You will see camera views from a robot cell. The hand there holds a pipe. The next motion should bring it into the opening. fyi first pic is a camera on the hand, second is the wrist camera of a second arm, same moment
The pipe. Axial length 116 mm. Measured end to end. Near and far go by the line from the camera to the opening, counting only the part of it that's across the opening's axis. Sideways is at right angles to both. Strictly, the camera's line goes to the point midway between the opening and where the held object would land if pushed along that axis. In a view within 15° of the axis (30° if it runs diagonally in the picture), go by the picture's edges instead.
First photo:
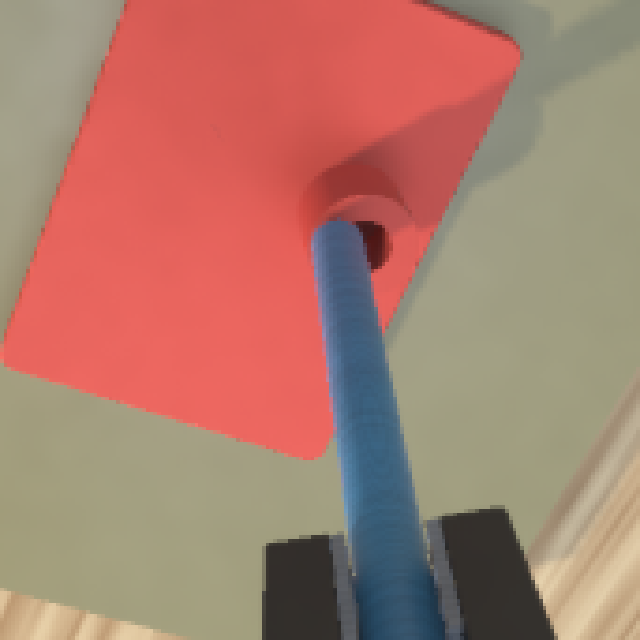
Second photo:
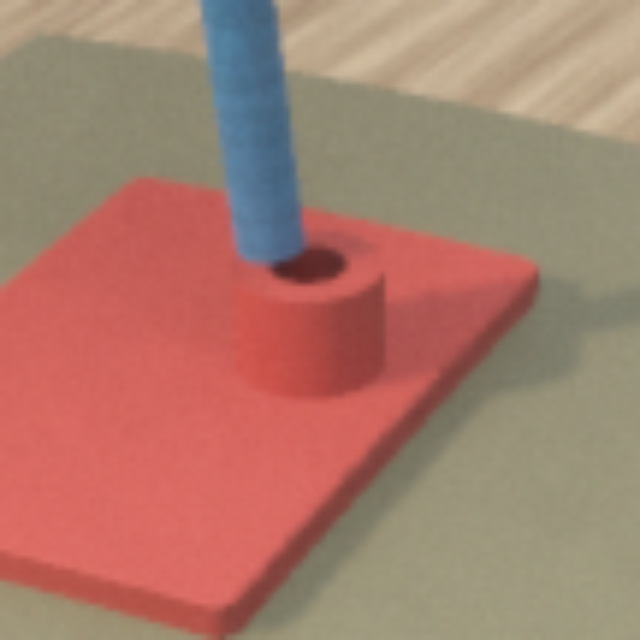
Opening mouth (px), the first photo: [363, 247]
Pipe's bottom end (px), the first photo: [337, 243]
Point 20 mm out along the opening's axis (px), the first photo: [381, 294]
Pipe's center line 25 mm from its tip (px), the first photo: [347, 308]
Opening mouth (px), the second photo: [308, 264]
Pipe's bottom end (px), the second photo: [270, 245]
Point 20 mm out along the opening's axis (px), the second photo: [304, 140]
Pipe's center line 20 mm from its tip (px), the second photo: [254, 124]
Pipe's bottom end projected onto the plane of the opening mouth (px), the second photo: [271, 257]
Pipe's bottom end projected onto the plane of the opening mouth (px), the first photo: [335, 239]
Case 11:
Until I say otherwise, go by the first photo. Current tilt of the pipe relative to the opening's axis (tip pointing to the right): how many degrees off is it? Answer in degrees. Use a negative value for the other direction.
+4
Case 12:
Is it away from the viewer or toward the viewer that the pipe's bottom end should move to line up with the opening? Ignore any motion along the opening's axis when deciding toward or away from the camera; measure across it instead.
Away
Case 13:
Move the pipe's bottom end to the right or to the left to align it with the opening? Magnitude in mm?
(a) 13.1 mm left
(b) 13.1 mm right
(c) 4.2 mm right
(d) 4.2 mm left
c
